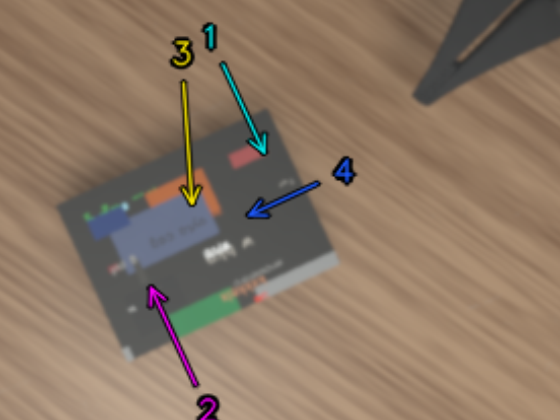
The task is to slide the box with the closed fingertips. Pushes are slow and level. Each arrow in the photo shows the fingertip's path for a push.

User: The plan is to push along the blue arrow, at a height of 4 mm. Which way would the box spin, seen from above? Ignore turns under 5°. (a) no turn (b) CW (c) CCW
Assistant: a
